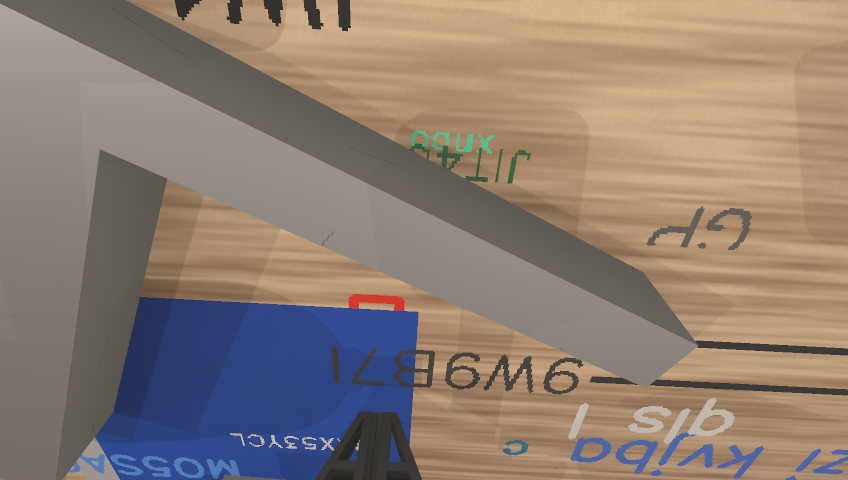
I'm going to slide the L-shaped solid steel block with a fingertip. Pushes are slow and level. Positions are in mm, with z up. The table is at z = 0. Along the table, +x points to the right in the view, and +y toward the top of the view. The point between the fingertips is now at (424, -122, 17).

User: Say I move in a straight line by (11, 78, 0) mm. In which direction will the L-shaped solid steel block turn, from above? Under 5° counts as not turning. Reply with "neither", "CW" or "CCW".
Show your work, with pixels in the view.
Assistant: The push goes from (378, 417) to (416, 123).
In the view, it goes mostly up.
The center of mass is at (235, 266). Projected to the push's height, it's at (227, 278).
The push's line passes right of the center of mass.
Pushing up, right of the center of mass, turns it counterclockwise.
Answer: CCW
